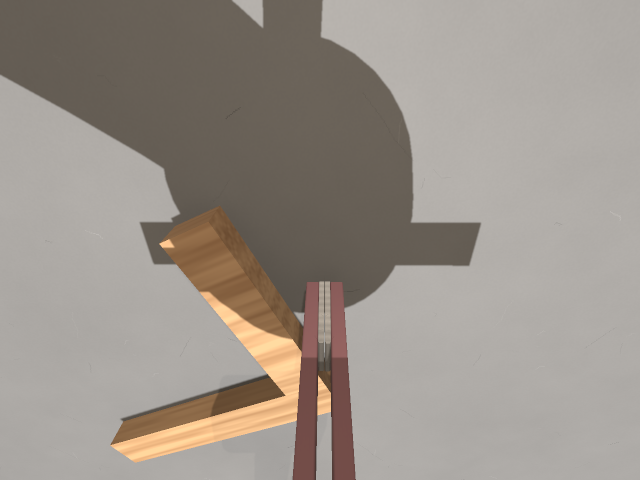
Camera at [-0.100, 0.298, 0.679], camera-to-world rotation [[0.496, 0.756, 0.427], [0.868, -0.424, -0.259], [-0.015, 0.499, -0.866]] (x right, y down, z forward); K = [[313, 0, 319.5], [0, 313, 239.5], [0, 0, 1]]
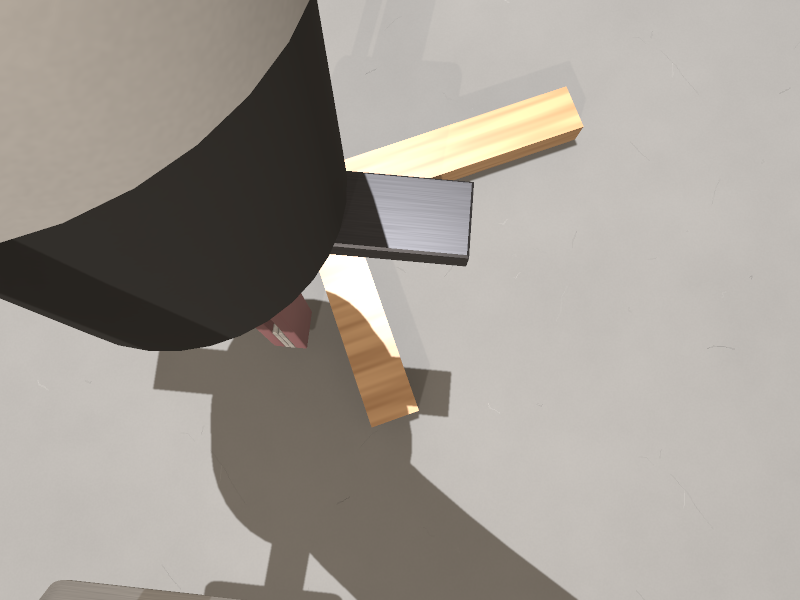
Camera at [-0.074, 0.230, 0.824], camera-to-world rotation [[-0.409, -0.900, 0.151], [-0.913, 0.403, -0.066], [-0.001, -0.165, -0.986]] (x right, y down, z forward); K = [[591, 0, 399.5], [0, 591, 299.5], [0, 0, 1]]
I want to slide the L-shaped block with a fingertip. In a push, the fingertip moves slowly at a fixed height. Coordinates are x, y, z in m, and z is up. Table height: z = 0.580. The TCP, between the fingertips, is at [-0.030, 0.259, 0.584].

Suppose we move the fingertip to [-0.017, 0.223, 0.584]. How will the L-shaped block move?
It slides along with almost no turn.

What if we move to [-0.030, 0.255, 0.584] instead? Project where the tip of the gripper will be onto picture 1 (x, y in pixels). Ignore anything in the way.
[316, 299]

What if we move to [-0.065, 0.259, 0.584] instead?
[275, 227]
